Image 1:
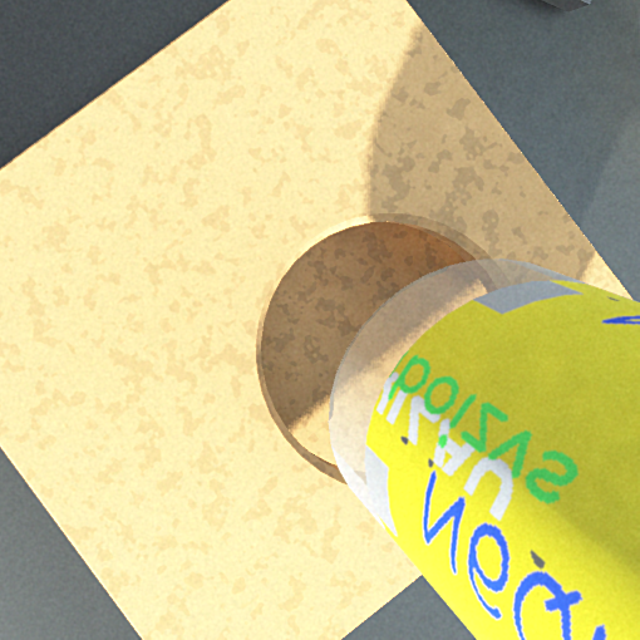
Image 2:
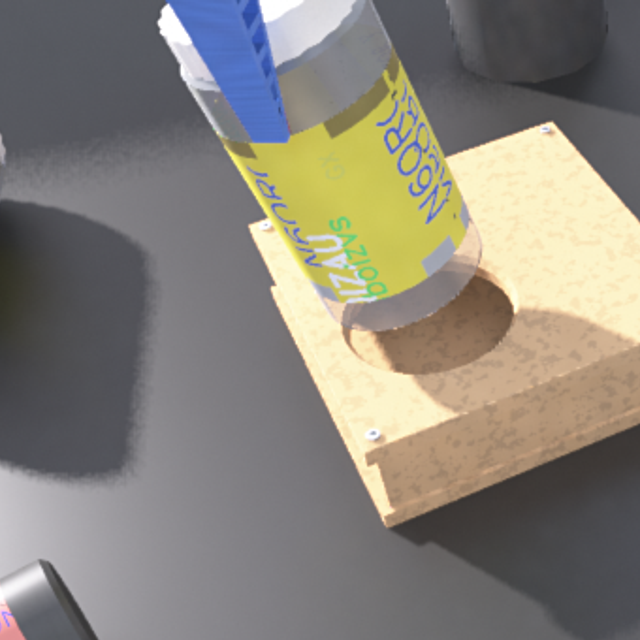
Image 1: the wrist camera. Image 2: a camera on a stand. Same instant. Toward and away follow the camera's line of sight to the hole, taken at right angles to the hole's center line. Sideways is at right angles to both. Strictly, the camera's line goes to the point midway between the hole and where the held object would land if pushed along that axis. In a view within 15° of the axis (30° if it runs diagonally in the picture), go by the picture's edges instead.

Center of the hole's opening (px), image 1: (393, 352)
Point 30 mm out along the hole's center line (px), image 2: (415, 245)

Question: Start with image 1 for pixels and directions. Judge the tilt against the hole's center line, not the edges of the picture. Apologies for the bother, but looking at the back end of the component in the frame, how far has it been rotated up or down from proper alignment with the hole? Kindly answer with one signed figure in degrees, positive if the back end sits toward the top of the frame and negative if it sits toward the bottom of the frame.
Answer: -11°
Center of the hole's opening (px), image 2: (430, 311)
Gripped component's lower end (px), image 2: (404, 274)
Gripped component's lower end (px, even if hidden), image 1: (466, 397)
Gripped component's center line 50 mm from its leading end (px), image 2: (341, 157)

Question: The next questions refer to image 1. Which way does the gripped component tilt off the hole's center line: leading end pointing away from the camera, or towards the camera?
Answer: Towards
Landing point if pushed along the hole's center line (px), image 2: (414, 316)

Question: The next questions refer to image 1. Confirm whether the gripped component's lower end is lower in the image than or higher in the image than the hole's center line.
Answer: Lower
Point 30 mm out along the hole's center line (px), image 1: (487, 387)
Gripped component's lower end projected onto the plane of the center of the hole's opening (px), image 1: (407, 372)

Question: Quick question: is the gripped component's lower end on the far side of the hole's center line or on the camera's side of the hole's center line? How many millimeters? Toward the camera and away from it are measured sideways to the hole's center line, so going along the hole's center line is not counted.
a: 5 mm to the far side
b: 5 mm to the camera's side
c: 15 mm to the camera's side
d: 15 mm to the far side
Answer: a
